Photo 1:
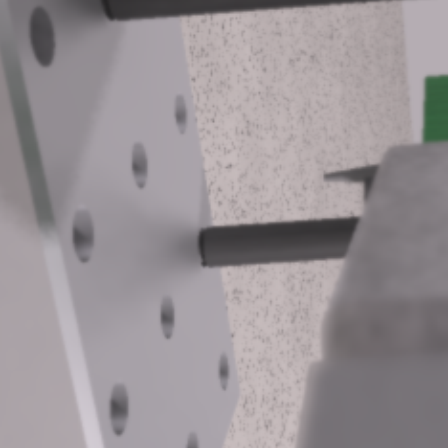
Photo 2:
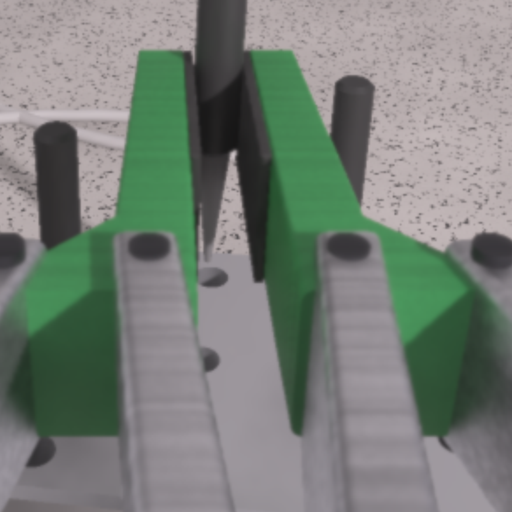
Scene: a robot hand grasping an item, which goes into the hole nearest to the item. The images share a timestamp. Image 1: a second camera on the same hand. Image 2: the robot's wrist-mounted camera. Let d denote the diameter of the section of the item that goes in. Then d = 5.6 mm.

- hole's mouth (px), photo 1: x=139, y=164
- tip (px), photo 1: x=323, y=177
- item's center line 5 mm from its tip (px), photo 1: x=357, y=175
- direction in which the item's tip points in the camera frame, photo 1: [-1.00, 0.08, -0.04]
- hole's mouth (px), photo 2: x=200, y=359
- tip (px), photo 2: x=207, y=260
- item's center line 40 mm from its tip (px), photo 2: x=220, y=38
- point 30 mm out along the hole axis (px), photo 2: x=204, y=229
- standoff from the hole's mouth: 2.9 cm
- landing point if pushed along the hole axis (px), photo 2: x=203, y=390
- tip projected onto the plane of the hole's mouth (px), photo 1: x=125, y=191
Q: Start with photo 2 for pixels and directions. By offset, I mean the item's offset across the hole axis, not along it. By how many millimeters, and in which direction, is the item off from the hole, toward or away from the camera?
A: 8 mm toward the camera
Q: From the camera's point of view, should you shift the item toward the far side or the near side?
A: The far side
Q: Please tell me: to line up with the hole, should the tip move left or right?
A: left
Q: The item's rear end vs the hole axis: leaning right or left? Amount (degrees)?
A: right, 1 degree
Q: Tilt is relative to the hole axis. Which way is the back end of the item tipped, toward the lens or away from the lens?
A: Away from the lens
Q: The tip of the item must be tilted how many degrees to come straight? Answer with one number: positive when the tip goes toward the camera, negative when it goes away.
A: -4°
